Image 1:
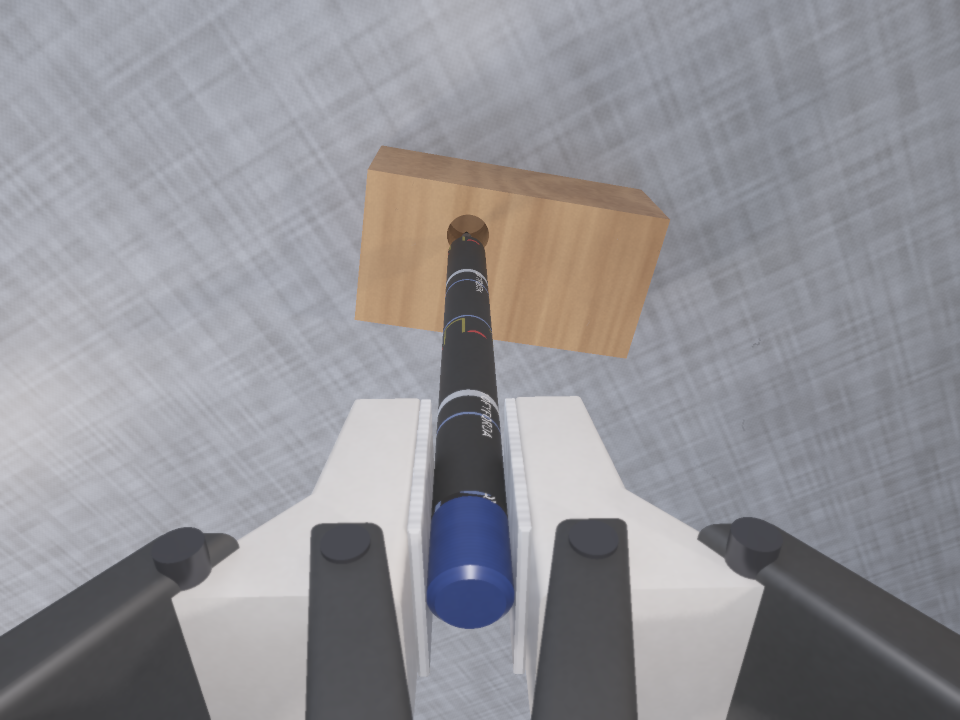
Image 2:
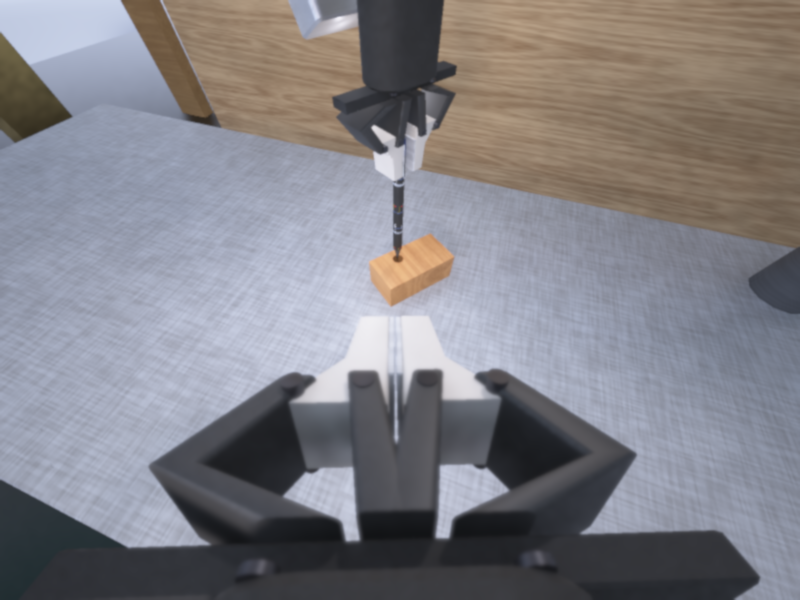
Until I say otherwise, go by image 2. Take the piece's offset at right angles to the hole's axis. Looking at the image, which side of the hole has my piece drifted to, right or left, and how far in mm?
Left, 1 mm

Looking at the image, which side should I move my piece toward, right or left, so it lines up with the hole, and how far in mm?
Right, 1 mm

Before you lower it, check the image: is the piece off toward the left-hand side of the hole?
Yes
